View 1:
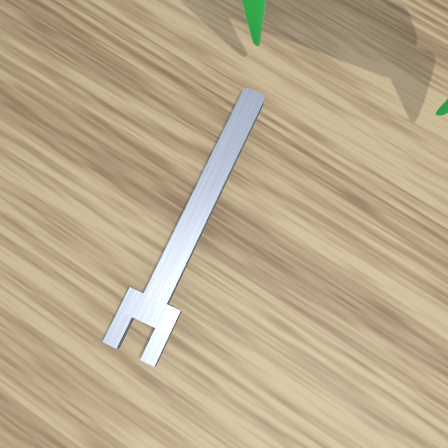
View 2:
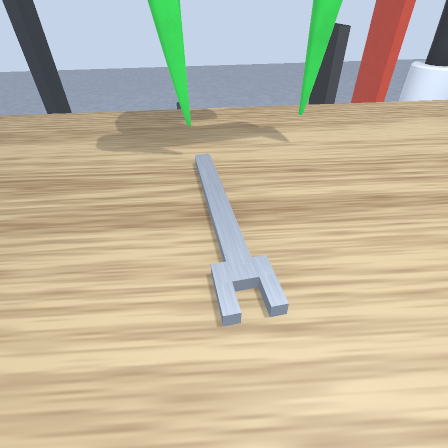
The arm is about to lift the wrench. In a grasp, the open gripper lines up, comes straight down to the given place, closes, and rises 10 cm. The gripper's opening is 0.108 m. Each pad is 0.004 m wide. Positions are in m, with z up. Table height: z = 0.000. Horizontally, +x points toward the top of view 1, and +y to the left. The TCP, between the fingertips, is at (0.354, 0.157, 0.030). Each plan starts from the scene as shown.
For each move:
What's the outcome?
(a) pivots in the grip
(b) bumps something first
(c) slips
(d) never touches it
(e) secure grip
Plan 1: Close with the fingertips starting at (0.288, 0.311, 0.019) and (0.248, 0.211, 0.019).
d
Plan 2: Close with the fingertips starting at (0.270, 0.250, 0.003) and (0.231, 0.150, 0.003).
b
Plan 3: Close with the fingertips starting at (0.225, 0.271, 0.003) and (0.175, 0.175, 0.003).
b
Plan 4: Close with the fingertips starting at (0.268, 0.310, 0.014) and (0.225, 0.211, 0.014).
d
